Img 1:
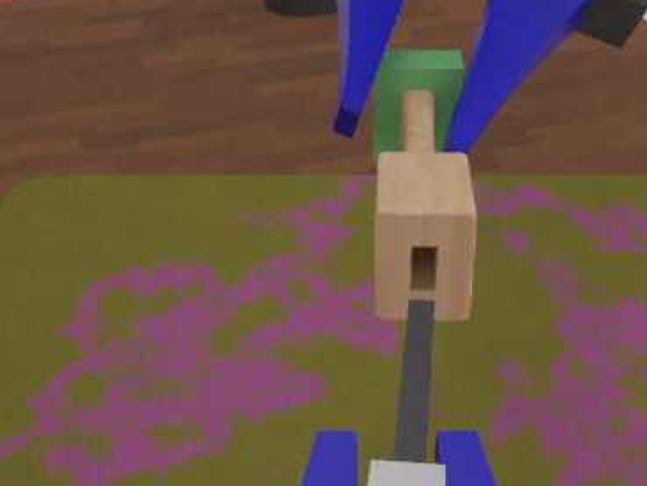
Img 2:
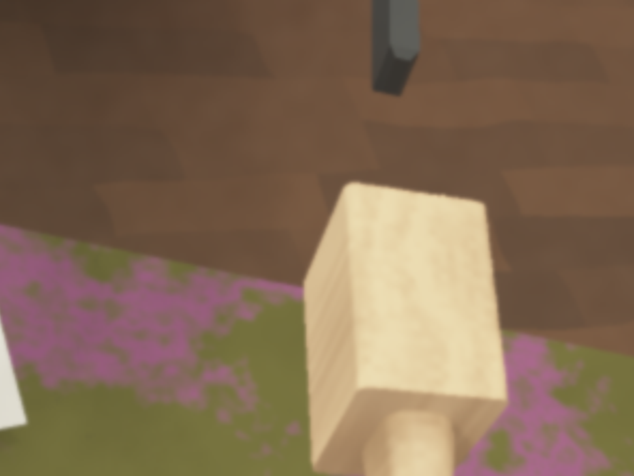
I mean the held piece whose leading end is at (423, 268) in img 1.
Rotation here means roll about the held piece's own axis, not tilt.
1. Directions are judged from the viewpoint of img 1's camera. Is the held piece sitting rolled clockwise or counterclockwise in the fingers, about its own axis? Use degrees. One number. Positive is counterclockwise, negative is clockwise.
+19
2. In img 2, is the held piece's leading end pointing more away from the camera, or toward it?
Away
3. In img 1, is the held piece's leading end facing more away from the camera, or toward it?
Toward
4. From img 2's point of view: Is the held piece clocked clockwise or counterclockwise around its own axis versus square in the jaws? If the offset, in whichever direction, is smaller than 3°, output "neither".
Clockwise
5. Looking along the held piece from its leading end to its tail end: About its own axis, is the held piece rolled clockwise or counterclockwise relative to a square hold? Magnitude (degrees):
Counterclockwise, 19°
